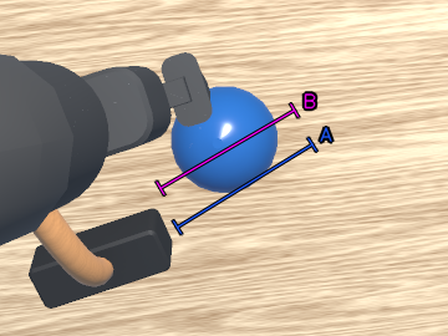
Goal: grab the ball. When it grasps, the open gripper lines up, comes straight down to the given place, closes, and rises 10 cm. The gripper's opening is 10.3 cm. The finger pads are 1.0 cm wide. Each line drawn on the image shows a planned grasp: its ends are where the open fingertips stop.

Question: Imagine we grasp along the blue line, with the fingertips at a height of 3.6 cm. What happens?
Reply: A finger catches its edge, and pushes it aside.
